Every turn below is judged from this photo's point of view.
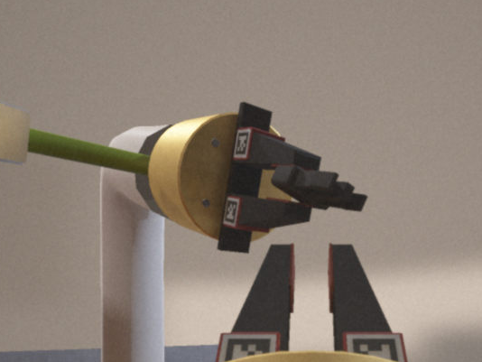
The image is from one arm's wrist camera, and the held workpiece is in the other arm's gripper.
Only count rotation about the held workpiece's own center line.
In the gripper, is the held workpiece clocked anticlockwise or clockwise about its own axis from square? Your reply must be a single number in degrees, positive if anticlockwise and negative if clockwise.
-17
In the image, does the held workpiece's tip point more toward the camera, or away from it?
Toward
